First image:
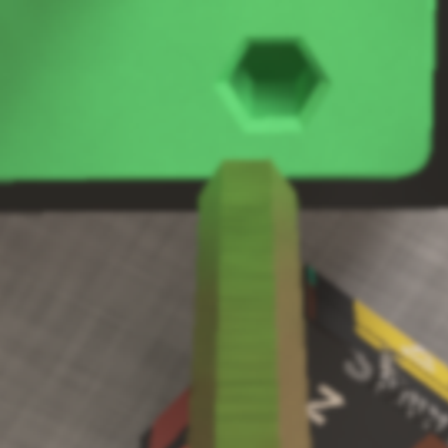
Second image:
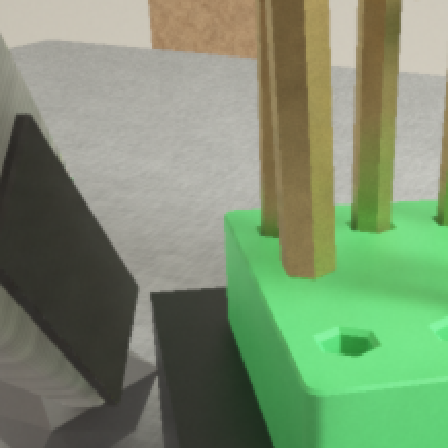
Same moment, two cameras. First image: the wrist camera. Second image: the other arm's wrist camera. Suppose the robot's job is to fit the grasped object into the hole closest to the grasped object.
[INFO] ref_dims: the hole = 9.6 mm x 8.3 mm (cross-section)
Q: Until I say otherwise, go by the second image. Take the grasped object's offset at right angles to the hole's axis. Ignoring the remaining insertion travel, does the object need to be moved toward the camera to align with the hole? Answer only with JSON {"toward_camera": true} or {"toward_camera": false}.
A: {"toward_camera": true}
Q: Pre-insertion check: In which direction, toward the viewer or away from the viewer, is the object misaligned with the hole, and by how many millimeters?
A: Away from the viewer, 0.9 mm
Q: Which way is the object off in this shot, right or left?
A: It's off to the left.
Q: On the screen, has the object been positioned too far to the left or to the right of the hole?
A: It has been positioned too far to the left.
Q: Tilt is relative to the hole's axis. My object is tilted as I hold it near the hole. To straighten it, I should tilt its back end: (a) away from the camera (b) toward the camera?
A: a
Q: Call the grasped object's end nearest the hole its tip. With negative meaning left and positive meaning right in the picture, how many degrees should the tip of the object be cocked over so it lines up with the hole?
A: -2°
